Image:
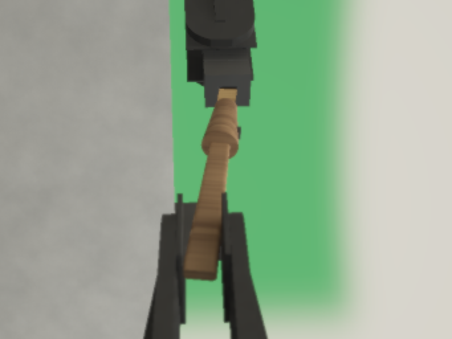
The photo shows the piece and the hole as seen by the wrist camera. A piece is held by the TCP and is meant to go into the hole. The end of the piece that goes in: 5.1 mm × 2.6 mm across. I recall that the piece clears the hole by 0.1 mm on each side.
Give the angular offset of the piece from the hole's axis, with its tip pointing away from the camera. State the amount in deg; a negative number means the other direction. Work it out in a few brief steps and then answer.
Tip at (228, 92)
50 mm back along its center line: (209, 213)
If it were straight, that would be at (242, 214)
The difference has a component of 3.2 px toward the camera
At about 3.19 px/mm, that's 3.2 / 3.19 = 1.0 mm
Its tail end leans asin(1.0 / 50) = 1° that way, so its tip points away from the camera
=> 1
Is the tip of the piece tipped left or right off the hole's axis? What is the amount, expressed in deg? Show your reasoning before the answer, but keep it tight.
Tip at (228, 92)
50 mm back along its center line: (209, 213)
If it were straight, that would be at (242, 214)
The difference has a component of 33.1 px left
At about 4.49 px/mm, that's 33.1 / 4.49 = 7.4 mm
Its tail end leans asin(7.4 / 50) = 9° that way, so its tip points right
=> right, 9°
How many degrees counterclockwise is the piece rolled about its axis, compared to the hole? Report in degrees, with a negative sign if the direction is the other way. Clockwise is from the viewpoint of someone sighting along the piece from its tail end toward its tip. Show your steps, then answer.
Across its tip, its midline runs from (219, 92) to (236, 93)
Matched to the hole, that would run from (219, 92) to (236, 93)
So it's rolled about 0°
=> 0
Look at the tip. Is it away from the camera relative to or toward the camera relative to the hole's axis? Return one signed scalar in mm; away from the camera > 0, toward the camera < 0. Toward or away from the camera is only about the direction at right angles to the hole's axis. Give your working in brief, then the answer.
Tip at (228, 92), hole at (227, 91)
Gap along the axis ≈ 7.0 mm
Pushed straight in, it lands at (226, 80)
Its miss has a component of 11.1 px toward the camera
Scale that way ≈ 2.9 px/mm
Offset = 11.1 / 2.9 = 3.8 mm
=> -3.8
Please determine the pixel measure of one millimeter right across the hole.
3.3
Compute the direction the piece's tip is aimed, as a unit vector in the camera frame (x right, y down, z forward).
[0.11, -0.69, 0.72]
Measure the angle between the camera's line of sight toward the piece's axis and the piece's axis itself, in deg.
32°
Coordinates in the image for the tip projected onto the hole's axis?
(229, 104)
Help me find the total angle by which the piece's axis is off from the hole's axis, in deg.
9°
